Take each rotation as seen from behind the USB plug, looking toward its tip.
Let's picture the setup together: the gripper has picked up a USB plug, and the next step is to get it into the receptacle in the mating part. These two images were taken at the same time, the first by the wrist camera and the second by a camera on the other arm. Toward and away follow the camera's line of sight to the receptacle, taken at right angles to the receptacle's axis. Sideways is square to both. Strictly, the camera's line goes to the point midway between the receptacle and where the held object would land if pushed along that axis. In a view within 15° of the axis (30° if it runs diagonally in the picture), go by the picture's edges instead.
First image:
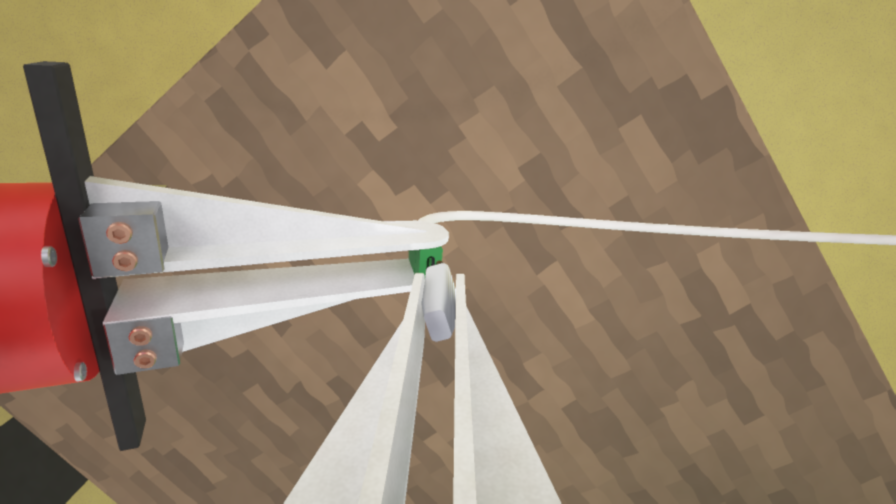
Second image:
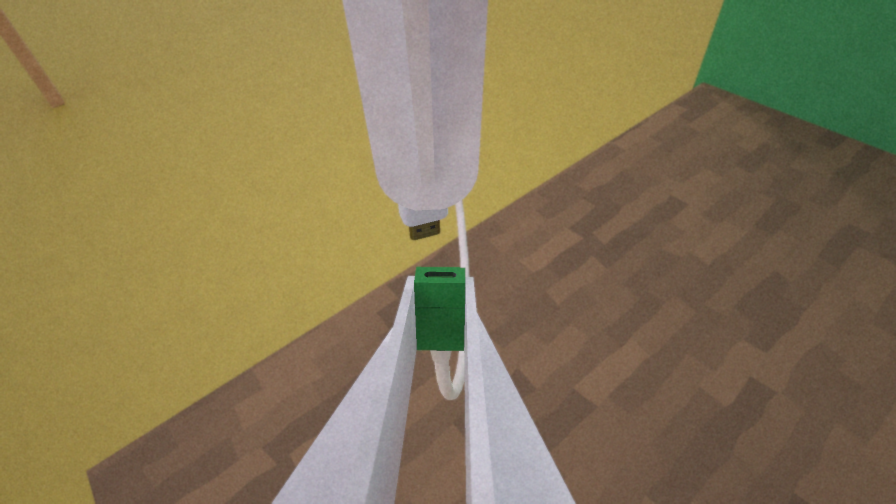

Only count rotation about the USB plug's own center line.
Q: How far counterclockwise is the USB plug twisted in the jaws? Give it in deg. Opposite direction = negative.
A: +17
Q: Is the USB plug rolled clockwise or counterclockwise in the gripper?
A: Counterclockwise
